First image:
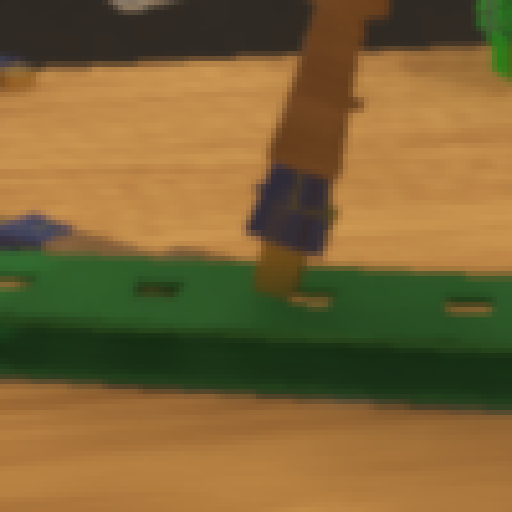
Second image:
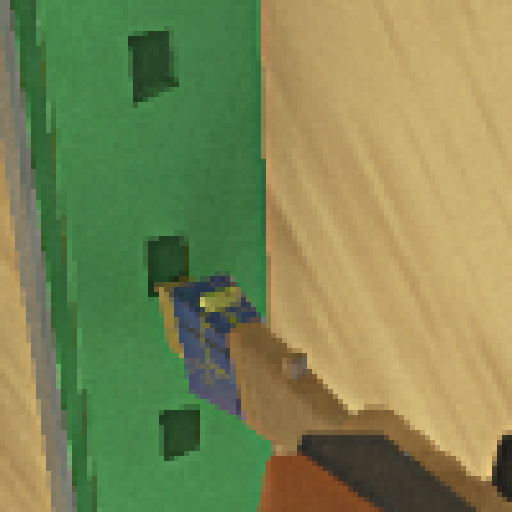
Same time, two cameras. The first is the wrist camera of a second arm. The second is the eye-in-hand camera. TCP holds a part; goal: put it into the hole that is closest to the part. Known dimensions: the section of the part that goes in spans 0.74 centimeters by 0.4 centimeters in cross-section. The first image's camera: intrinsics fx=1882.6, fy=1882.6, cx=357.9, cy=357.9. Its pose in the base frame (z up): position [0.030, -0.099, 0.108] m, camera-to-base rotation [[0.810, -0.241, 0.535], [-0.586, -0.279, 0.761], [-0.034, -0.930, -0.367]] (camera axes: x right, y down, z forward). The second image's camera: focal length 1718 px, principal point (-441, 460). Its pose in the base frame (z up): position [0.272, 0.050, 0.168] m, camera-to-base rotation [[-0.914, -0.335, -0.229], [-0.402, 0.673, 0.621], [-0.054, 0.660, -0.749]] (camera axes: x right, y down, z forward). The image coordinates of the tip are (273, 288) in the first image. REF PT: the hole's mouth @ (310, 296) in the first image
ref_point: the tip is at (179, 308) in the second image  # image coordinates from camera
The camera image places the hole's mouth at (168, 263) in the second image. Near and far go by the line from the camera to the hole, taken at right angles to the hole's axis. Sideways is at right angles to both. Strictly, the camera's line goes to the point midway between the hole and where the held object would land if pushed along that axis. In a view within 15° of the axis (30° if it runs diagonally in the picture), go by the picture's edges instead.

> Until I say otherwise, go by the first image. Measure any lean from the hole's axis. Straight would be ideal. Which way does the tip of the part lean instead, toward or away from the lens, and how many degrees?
Away from the lens, 6°

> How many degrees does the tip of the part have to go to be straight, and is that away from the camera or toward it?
6°, toward the camera

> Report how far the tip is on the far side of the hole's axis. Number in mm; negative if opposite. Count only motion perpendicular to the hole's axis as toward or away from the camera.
+1.2

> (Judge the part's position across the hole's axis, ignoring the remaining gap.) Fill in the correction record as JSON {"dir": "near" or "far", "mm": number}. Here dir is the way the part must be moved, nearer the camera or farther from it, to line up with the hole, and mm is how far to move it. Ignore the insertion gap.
{"dir": "near", "mm": 1.2}

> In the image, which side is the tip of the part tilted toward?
Left

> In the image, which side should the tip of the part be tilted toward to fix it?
Right

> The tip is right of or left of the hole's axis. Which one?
left

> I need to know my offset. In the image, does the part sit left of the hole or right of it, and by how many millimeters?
Left of it, 5.3 mm
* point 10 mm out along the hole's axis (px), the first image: (304, 236)
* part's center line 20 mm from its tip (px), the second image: (249, 368)
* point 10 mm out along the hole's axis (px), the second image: (204, 315)
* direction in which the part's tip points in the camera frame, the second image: [-0.01, -0.37, 0.93]
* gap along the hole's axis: 1.2 mm
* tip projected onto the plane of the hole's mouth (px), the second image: (175, 302)
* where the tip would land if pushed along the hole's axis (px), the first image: (274, 295)

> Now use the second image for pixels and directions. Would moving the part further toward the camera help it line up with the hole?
Yes

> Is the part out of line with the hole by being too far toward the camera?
No
